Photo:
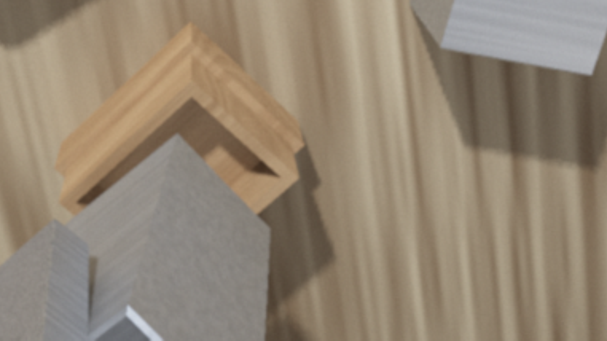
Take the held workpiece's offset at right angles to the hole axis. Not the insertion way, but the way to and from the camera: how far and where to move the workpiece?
7 mm farther from the camera
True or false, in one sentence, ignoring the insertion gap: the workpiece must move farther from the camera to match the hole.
True, it must move farther from the camera.
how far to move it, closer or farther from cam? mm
farther, 7 mm
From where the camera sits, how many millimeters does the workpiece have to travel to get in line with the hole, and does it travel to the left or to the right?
3 mm, to the right
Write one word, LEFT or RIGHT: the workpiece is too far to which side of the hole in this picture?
LEFT
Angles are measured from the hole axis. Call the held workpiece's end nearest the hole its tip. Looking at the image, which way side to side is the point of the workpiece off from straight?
Right
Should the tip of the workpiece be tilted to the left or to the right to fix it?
The tip should be tilted to the left.
